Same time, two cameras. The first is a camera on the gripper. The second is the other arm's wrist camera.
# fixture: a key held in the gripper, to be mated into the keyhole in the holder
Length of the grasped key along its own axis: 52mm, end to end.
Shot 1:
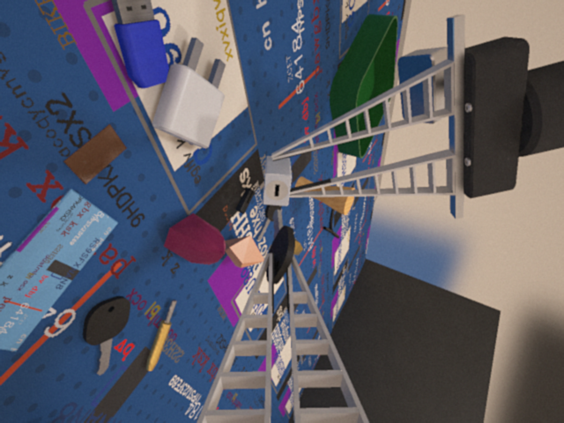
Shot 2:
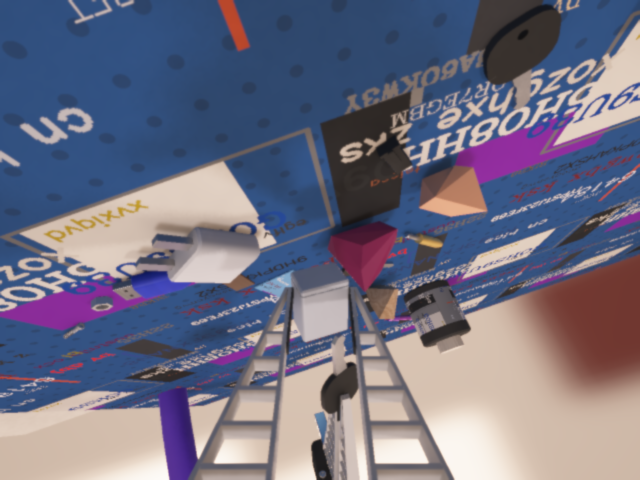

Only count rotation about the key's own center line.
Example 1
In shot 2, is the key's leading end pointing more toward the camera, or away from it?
Toward
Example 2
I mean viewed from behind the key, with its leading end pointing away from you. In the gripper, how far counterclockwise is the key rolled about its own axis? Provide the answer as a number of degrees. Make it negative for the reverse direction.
-25
